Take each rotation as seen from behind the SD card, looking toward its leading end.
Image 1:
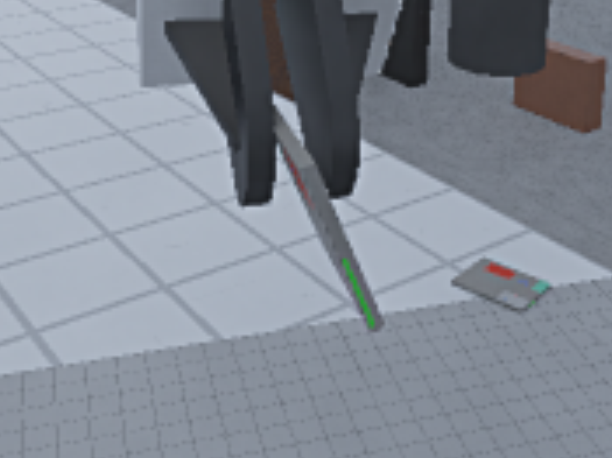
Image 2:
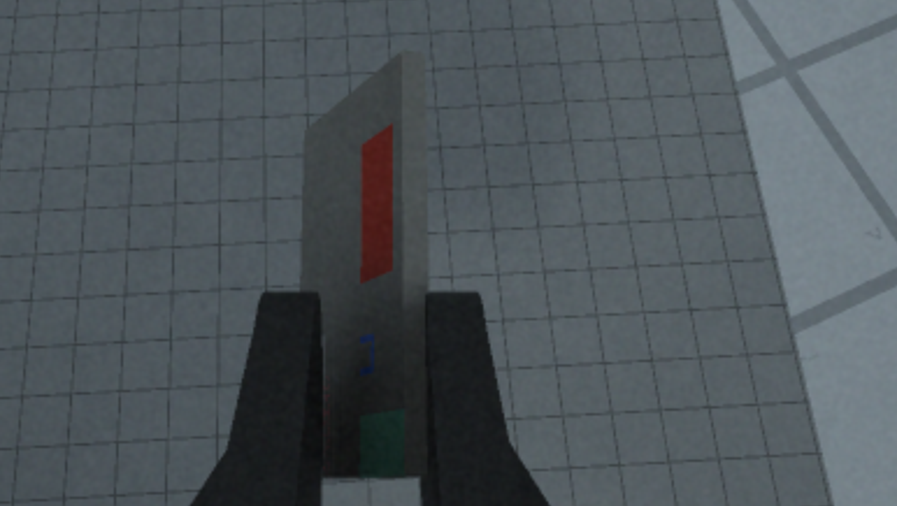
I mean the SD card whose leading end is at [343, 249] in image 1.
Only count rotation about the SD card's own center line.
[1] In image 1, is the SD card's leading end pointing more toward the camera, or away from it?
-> toward
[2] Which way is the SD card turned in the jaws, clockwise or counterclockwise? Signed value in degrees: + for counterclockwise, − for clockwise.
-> -22
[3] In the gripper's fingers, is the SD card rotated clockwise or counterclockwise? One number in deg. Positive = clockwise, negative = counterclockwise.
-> +22
